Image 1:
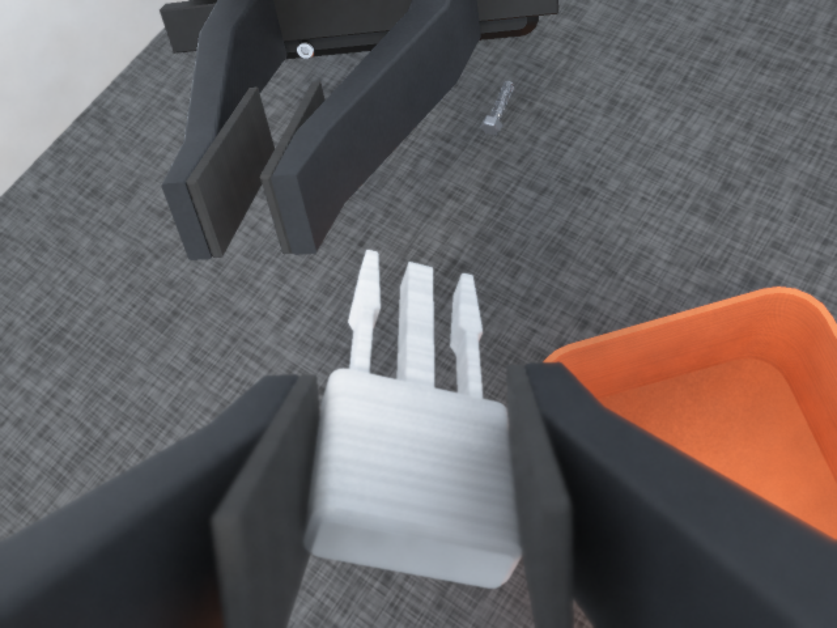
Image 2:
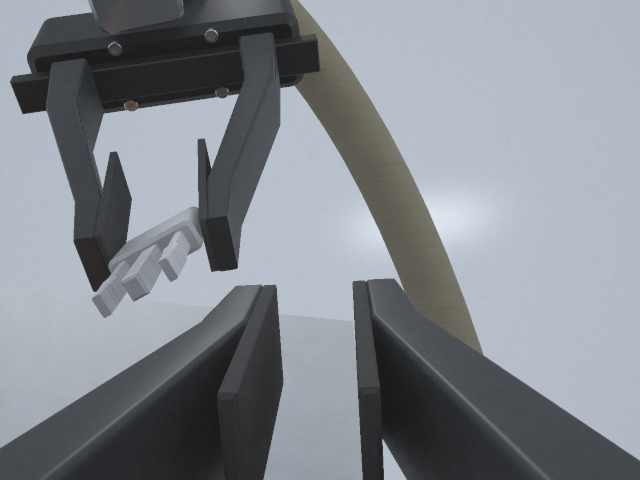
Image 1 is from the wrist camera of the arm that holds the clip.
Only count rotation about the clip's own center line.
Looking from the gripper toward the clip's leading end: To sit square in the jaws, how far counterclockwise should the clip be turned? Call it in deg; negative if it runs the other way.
20
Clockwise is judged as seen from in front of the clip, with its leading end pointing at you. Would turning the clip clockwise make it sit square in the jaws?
Yes
